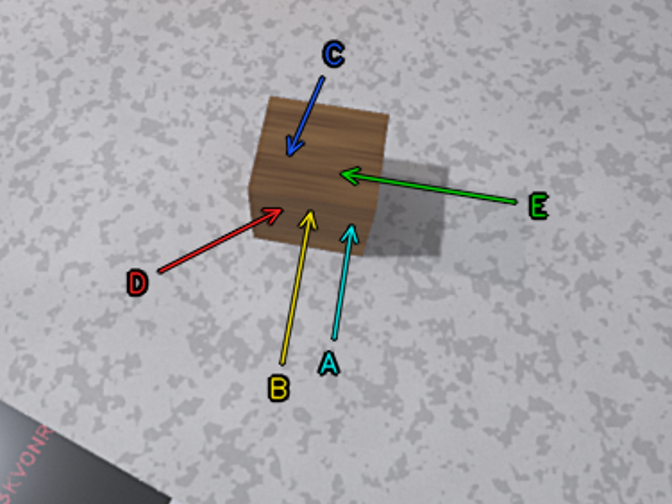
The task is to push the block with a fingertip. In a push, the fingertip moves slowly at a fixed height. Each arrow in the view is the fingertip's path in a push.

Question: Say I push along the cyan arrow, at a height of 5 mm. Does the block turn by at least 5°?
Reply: Yes.
